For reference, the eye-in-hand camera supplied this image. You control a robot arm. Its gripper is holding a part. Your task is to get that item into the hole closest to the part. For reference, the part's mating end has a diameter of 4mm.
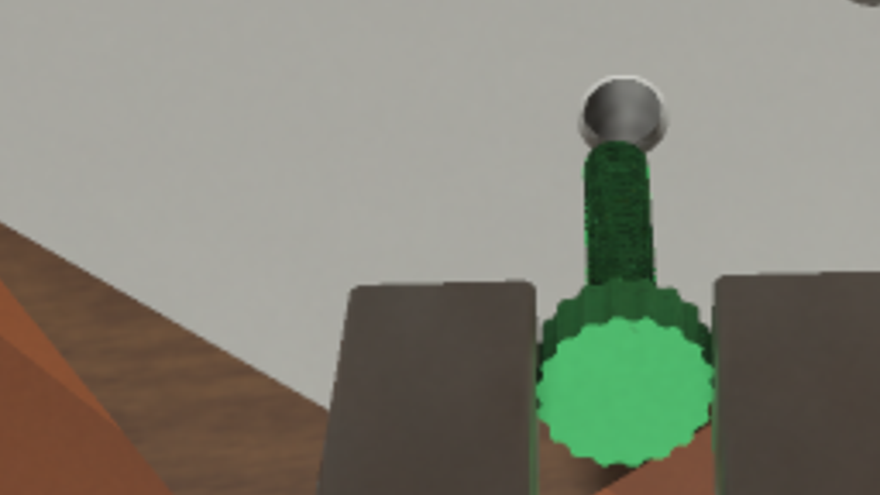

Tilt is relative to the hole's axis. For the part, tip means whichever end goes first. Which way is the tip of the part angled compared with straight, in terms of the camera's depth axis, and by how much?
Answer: Toward the camera, 7.4°
